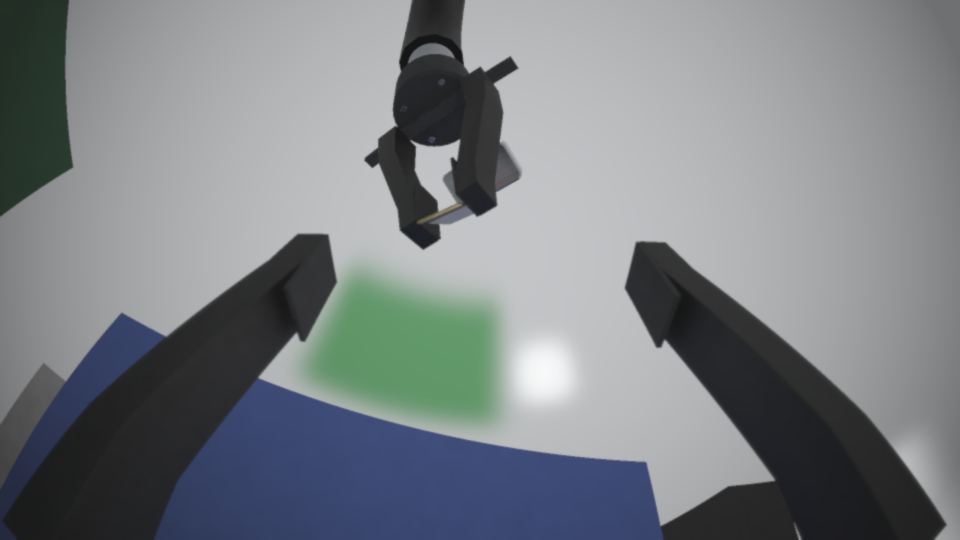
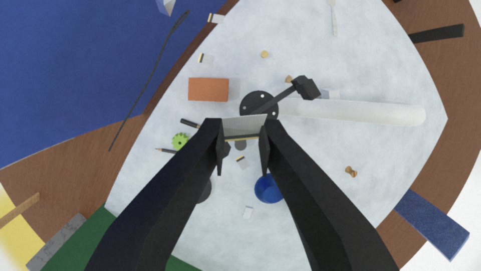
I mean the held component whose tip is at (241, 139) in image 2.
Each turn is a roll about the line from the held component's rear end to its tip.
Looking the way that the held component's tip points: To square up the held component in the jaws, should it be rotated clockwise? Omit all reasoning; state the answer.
Yes
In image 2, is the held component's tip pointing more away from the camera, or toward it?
Away
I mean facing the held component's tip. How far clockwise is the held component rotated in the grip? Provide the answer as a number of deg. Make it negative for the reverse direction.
7
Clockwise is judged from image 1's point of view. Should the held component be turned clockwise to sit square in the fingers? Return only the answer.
No
